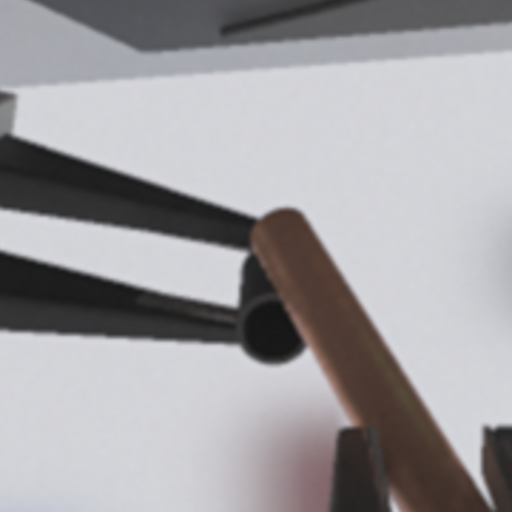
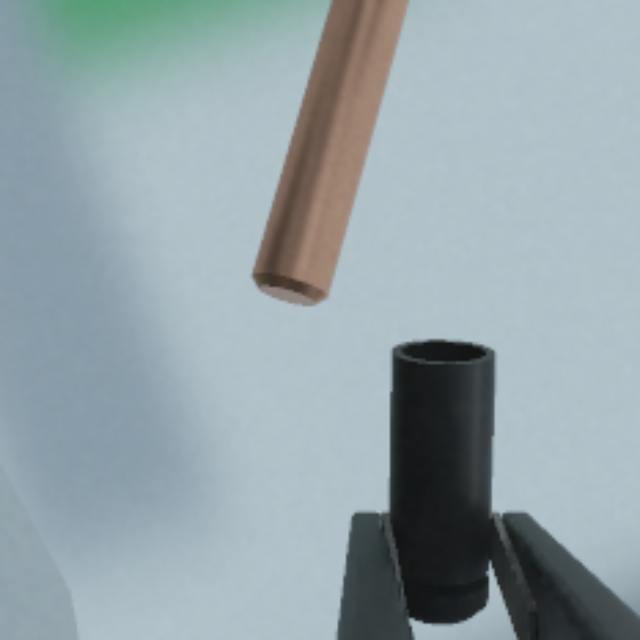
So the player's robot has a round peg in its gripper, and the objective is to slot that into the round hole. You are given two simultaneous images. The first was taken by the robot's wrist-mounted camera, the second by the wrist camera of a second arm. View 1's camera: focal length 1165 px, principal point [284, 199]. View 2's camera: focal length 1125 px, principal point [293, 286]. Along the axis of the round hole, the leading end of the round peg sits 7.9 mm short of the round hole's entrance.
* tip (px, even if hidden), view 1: [277, 228]
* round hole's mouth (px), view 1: [273, 329]
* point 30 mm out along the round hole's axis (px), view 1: [274, 396]
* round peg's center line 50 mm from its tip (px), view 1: [401, 436]
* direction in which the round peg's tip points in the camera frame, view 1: [-0.33, -0.53, 0.78]
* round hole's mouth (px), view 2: [443, 351]
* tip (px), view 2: [287, 296]
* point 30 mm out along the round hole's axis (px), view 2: [449, 115]
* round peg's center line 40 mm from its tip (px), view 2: [368, 9]
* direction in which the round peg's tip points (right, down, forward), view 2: [-0.27, 0.94, -0.21]
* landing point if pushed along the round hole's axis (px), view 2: [287, 357]
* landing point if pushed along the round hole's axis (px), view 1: [277, 217]
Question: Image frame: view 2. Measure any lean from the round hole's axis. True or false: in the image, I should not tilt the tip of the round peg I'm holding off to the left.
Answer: True
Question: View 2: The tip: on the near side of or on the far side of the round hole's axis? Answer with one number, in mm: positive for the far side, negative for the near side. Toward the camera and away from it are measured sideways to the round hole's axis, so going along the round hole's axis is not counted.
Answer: -4.6
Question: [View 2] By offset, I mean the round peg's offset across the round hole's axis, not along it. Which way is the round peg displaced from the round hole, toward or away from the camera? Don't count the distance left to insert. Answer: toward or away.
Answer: toward
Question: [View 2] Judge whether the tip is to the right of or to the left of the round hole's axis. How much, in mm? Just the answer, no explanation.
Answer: left, 19.8 mm
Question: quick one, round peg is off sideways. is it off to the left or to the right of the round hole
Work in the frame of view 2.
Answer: to the left
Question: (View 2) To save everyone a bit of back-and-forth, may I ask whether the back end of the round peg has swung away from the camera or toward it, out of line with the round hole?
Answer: Away
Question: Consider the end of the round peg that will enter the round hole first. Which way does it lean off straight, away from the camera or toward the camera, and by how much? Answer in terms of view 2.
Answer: Toward the camera, 24.0°
